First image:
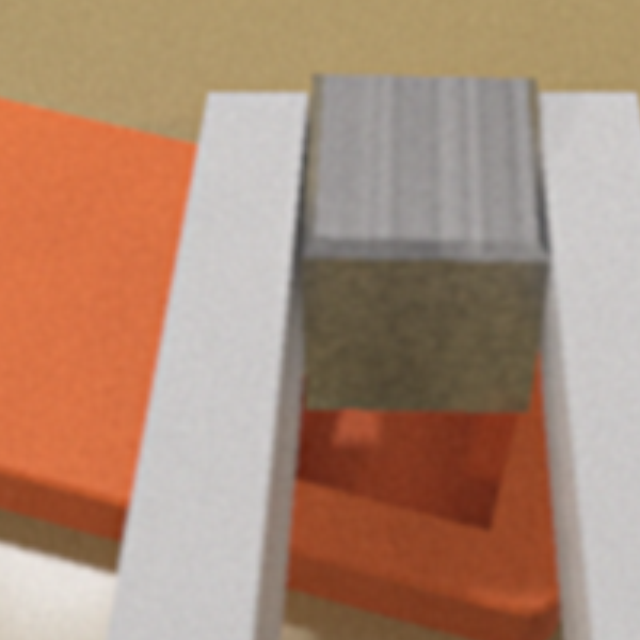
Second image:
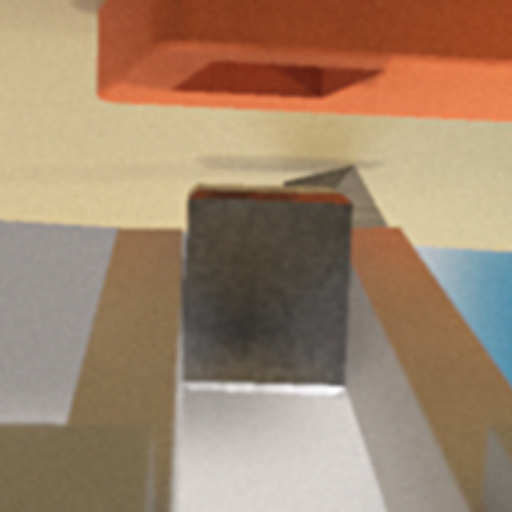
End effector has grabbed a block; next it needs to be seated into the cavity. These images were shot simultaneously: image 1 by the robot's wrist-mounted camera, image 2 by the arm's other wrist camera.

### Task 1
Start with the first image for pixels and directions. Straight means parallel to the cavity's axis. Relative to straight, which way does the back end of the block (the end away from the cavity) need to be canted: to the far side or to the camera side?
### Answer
Camera side

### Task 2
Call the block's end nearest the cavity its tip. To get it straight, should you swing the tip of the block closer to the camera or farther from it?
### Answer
farther

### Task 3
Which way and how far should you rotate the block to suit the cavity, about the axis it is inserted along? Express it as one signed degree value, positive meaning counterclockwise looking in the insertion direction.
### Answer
-15°

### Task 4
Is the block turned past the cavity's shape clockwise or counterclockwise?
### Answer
counterclockwise

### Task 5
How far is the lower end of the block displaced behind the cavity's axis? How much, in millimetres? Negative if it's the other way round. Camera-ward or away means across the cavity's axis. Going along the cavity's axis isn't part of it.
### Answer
1.3

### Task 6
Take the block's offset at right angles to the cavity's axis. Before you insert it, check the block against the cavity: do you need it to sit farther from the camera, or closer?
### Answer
Closer
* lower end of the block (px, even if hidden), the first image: x=417, y=324
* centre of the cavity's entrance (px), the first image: x=409, y=399
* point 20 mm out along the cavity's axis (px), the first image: x=410, y=286
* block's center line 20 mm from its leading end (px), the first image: x=425, y=161
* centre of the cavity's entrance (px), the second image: x=272, y=81
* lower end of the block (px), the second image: x=265, y=188
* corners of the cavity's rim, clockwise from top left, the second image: x=168, y=91, x=213, y=60, x=388, y=70, x=322, y=99
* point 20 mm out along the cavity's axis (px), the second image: x=271, y=268
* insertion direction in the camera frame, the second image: [0.01, -1.00, 0.01]
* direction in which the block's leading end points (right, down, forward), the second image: [0.03, -0.99, -0.12]
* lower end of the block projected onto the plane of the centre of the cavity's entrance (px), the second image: x=266, y=83
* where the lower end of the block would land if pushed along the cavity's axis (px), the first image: x=416, y=385

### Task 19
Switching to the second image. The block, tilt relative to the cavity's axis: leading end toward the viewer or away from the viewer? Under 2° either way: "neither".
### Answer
toward
